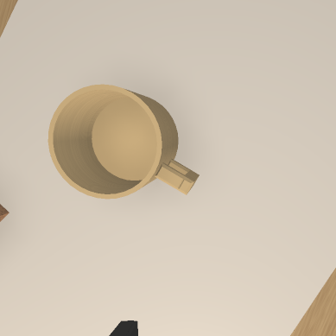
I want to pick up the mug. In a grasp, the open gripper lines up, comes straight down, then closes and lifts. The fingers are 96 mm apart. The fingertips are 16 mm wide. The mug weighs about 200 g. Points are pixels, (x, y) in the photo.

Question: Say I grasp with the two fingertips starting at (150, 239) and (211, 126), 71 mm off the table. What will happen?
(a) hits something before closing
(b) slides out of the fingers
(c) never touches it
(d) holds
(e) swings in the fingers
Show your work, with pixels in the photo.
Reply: Way in: clear.
Between the pads: nothing. They close 6 mm short of it.
Answer: c
